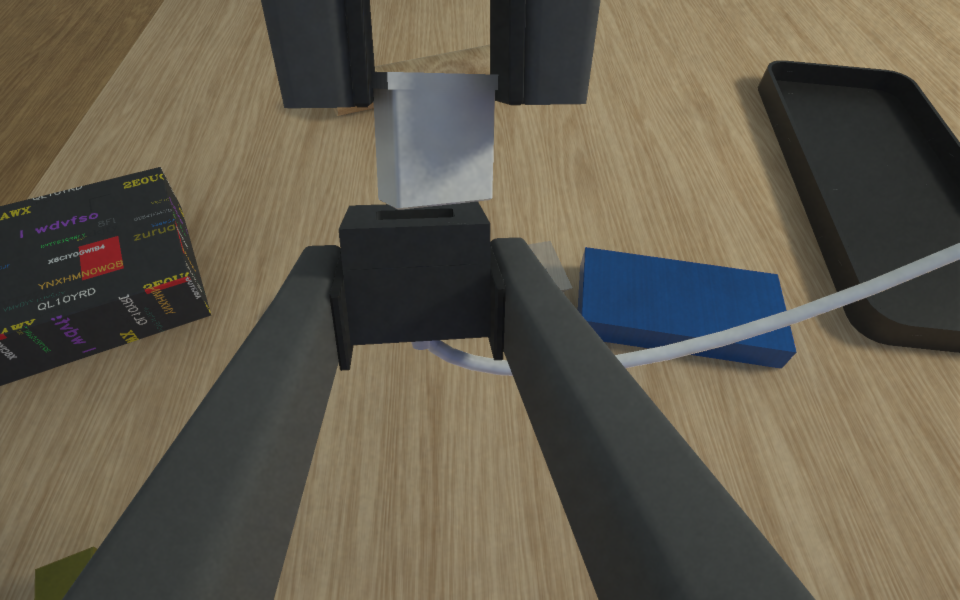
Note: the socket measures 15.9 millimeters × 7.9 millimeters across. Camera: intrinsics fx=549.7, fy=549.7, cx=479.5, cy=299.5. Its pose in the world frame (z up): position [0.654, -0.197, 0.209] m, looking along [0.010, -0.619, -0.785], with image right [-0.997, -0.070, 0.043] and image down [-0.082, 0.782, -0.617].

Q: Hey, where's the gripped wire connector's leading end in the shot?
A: (436,200)
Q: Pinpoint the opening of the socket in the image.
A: (414,213)
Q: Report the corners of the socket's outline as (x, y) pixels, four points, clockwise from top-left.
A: (376,210), (452,208), (455,217), (374,220)
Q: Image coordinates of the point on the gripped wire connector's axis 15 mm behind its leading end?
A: (434,91)
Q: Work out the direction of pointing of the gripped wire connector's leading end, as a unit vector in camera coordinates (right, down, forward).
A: [-0.02, 0.93, 0.38]
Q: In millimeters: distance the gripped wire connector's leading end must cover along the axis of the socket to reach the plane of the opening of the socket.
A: 9 mm
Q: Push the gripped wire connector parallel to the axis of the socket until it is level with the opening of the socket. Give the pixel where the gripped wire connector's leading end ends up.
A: (438,259)
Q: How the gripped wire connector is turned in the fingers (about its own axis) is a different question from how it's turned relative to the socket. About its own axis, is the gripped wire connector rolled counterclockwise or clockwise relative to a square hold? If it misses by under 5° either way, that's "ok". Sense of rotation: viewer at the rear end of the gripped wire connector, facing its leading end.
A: Counterclockwise
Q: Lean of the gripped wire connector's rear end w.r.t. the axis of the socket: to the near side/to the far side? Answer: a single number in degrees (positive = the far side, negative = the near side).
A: 0
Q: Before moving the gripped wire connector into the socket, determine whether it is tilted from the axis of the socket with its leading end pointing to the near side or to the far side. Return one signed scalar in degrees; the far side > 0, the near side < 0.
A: 0
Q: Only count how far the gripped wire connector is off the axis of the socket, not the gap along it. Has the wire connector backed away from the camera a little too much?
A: No
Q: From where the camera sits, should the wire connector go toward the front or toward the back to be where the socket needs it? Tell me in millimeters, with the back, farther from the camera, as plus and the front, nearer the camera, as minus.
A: +30 mm
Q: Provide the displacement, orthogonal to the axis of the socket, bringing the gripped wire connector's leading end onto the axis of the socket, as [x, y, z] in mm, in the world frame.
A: [8.0, -25.5, -15.1]
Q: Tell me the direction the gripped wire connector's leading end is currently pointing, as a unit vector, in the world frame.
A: [-0.05, 0.49, -0.87]
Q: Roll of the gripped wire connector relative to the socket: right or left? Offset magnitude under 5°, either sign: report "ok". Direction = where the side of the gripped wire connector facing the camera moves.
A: Right
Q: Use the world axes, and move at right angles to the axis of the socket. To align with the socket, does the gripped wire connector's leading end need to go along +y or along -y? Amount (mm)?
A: -y, 25 mm
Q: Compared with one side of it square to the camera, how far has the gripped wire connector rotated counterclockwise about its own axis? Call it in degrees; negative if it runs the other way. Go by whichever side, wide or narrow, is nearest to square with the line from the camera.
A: +27
